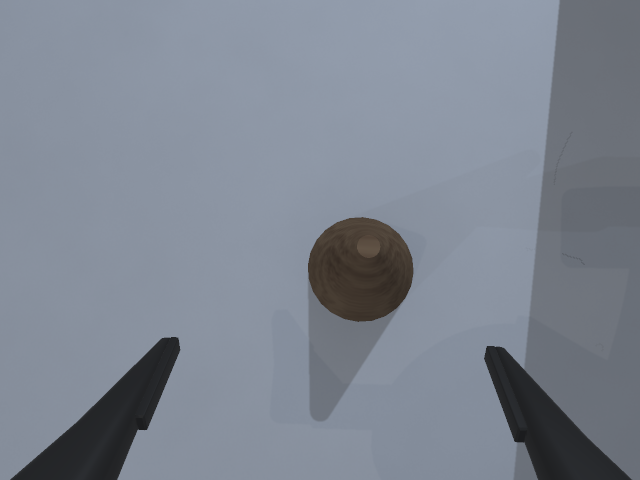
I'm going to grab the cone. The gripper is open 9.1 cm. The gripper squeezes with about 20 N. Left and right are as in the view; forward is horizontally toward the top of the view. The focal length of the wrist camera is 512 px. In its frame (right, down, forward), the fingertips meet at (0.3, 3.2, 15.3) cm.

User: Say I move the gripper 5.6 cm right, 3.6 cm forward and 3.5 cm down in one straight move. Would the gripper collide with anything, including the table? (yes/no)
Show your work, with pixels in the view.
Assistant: Path of the gripper's tip: (331, 347) to (477, 250)
Height above the table: 5.6 cm to 2.0 cm
After 6.3 cm, a finger hits the cone at (333, 264).
Answer: yes

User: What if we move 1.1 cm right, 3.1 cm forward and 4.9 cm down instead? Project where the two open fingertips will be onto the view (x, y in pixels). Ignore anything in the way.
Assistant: (245, 266) and (471, 271)

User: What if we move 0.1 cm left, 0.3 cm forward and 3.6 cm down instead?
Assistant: (206, 334) and (453, 341)

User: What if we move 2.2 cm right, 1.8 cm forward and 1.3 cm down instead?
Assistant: (260, 289) and (537, 296)

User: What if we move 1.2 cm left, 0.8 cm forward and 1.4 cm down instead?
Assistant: (159, 320) and (434, 327)

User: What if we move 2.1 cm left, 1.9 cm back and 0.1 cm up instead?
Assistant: (104, 410) and (417, 420)

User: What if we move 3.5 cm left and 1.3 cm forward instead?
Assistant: (70, 301) and (367, 309)
